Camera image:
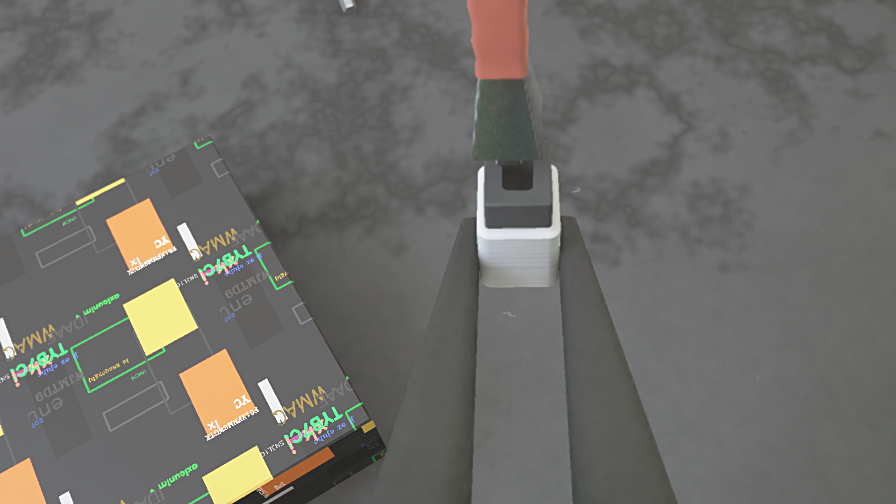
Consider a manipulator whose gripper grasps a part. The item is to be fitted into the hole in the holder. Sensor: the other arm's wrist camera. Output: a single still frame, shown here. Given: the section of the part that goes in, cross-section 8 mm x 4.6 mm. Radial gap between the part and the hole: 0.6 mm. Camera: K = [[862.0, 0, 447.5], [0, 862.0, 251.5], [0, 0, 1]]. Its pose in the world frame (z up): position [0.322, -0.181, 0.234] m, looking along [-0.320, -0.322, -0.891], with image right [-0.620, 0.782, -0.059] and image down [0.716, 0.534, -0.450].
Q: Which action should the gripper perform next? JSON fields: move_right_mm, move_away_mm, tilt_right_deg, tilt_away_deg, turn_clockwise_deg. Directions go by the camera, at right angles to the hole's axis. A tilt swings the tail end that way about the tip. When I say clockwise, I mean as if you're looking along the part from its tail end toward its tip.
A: {"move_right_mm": 1.4, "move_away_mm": -3.1, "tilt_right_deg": 2, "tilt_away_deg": 10, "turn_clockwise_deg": -2}

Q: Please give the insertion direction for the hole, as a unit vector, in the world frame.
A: [0.14, 0.13, -0.98]

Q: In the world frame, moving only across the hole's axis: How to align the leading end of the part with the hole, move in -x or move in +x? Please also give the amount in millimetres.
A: 1.6 mm +x

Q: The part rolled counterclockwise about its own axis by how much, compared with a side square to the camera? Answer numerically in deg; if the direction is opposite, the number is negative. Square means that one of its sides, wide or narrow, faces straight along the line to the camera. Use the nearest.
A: -5.0

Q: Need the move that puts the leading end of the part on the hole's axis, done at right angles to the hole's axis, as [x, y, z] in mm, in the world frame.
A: [1.6, 3.0, 0.6]
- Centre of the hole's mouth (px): [517, 171]
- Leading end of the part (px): [509, 148]
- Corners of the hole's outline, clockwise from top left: [502, 153], [533, 153], [534, 190], [501, 190]
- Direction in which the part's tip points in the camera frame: [0.10, 0.47, 0.88]
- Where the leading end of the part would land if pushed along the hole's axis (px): [509, 159]
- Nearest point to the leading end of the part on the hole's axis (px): [517, 160]
